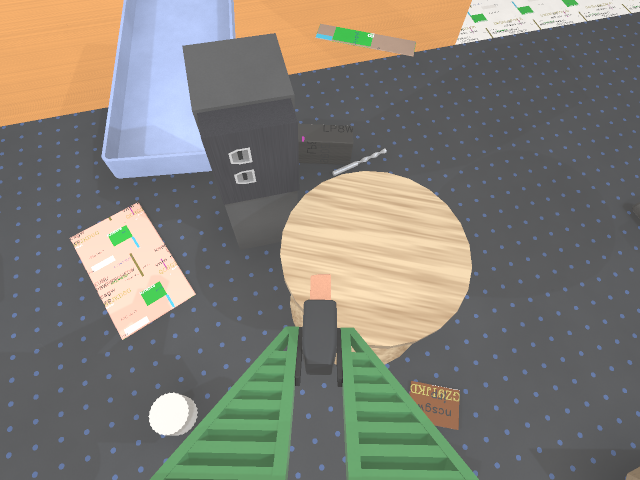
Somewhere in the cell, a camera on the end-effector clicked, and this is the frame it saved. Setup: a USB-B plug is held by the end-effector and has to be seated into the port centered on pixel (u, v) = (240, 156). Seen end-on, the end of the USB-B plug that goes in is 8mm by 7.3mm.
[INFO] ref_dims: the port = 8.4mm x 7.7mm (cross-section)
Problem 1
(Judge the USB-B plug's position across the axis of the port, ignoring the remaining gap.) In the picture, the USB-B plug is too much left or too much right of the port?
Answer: Too much right
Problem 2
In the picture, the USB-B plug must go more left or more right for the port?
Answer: More left
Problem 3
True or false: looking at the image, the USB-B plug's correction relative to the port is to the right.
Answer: False
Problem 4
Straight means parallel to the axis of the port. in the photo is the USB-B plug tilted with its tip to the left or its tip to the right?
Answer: right
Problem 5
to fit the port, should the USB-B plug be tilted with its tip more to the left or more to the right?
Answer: left
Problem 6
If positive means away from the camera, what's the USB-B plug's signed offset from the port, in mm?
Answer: -10 mm
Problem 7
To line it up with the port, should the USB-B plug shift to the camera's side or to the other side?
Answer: the other side
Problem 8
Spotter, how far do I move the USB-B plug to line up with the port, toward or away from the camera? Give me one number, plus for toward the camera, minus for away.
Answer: -10 mm
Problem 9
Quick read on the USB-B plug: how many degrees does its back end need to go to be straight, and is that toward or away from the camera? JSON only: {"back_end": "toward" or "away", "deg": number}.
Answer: {"back_end": "away", "deg": 11}
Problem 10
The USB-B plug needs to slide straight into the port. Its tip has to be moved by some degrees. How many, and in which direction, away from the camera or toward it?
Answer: 11 degrees, toward the camera.
